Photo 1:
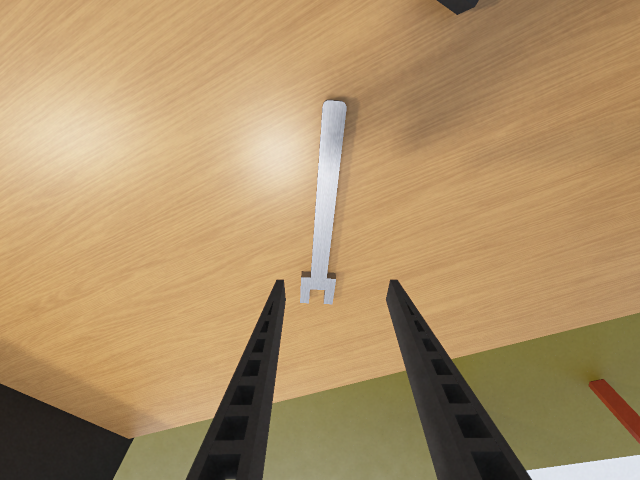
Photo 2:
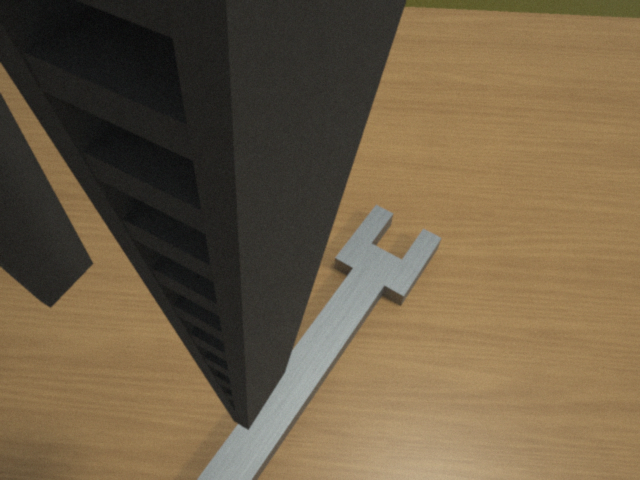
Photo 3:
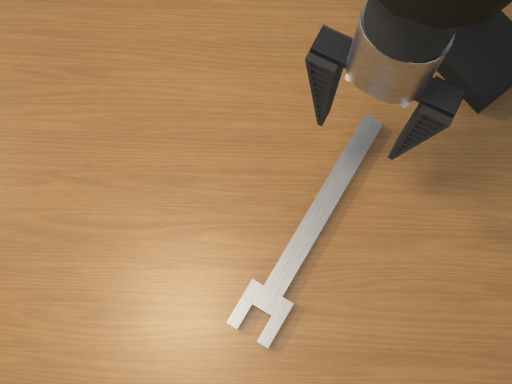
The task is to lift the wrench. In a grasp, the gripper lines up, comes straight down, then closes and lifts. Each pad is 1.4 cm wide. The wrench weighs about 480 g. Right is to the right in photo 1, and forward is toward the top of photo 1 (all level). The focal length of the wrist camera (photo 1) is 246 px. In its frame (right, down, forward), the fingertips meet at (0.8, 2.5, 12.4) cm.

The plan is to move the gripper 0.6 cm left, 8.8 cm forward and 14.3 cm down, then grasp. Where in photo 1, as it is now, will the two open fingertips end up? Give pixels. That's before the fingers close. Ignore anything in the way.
(288, 80) and (354, 81)

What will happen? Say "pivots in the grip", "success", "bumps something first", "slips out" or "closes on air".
closes on air
